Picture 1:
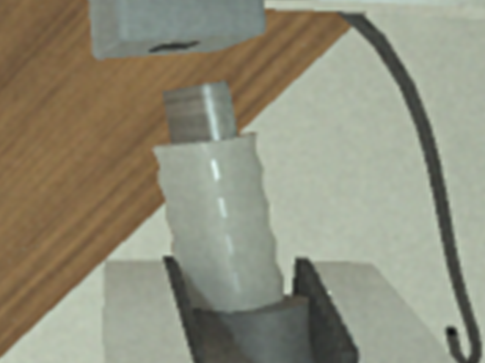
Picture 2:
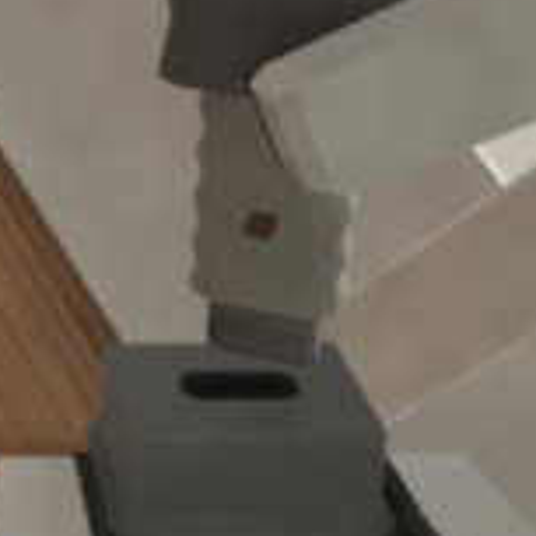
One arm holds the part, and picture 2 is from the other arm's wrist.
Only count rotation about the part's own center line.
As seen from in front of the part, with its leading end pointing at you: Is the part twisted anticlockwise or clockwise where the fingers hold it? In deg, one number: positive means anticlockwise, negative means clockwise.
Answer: +28

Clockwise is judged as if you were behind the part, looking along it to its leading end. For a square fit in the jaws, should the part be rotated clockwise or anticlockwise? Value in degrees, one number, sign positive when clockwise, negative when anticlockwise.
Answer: -28
